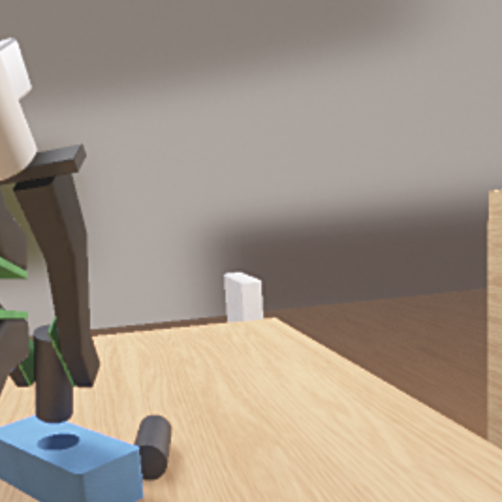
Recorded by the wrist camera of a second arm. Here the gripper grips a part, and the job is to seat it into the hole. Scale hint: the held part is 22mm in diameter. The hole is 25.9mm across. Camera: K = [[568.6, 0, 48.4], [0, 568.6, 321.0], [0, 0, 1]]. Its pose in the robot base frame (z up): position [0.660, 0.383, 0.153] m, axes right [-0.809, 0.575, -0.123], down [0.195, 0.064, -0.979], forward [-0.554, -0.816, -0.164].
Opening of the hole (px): (58, 441)
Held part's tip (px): (54, 413)
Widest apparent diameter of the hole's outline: 44 px
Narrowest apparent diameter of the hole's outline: 16 px
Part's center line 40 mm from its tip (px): (53, 351)
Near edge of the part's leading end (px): (54, 423)
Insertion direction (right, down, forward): [0.12, 0.98, 0.16]
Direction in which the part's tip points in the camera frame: [0.01, 0.92, 0.40]
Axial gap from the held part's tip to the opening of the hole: 17 mm
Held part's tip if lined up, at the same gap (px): (54, 413)
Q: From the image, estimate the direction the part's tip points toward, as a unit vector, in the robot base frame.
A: [-0.05, -0.26, -0.96]
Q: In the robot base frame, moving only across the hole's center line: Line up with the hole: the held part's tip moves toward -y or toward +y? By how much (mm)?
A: +y, 1 mm
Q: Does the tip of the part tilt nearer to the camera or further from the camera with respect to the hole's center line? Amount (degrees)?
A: Further, 14°
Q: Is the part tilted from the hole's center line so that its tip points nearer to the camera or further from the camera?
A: Further
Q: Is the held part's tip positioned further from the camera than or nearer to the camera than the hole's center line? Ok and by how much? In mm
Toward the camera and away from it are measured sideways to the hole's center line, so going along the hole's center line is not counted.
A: Hard to tell from this view: probably between 1 mm nearer and 11 mm further. I'd look again from closer, or from another side.
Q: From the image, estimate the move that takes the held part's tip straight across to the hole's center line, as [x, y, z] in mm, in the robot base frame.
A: [0.1, 0.9, 0.0]
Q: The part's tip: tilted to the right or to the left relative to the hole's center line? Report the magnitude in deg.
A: Left, 6°
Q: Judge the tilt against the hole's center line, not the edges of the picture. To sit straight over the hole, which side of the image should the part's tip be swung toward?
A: Right
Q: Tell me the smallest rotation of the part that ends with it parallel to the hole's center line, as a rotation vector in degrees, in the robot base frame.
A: [15, -3, 0]
